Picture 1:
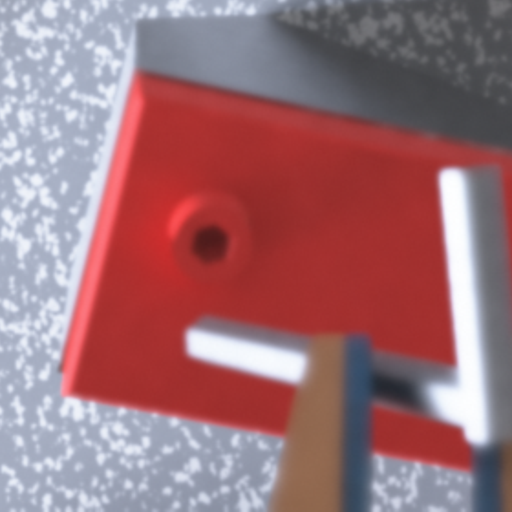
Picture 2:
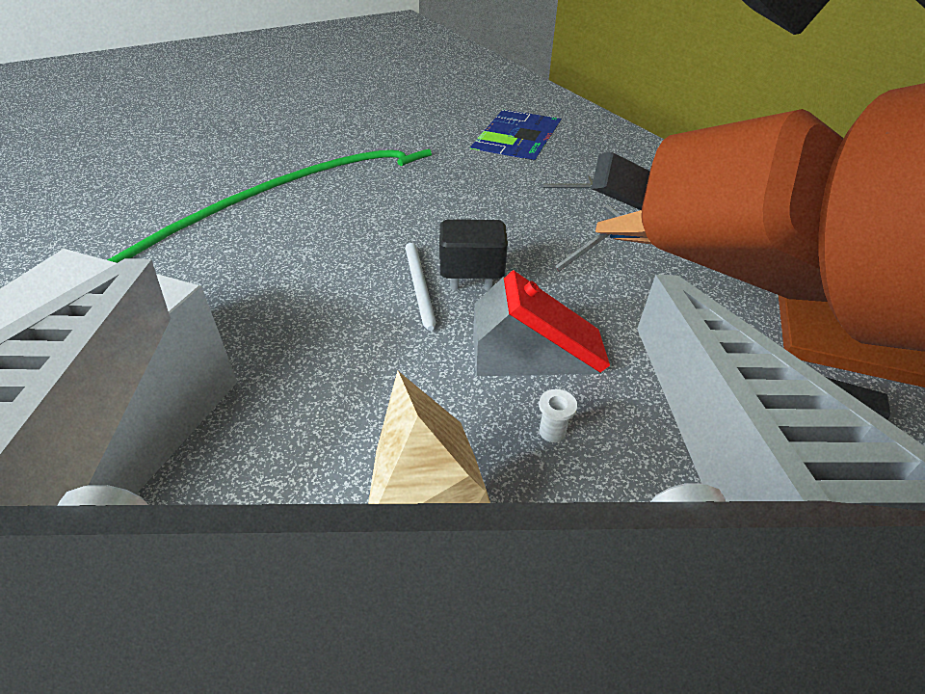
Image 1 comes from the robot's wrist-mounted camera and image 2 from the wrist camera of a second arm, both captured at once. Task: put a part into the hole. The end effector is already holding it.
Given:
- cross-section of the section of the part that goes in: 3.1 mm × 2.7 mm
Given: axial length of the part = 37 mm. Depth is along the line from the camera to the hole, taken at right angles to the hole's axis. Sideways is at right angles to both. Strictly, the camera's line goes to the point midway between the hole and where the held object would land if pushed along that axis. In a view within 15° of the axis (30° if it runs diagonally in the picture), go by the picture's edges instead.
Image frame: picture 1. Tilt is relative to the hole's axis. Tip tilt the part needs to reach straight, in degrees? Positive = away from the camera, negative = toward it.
-13°
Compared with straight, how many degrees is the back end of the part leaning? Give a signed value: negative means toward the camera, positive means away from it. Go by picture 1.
-13°
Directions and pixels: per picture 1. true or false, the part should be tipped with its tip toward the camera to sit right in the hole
true
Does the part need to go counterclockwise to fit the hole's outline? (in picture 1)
No
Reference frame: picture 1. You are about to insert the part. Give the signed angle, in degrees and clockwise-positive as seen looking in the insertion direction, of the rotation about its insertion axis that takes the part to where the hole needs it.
+15°
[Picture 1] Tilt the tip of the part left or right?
Right
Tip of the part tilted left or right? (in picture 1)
Left
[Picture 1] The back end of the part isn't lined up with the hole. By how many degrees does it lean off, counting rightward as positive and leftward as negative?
+25°
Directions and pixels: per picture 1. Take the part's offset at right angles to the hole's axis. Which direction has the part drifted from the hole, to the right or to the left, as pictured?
It has drifted to the left.
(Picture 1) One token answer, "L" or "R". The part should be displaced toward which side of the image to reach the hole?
R
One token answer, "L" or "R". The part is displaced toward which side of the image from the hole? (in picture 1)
L
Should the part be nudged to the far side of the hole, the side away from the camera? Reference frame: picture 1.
No
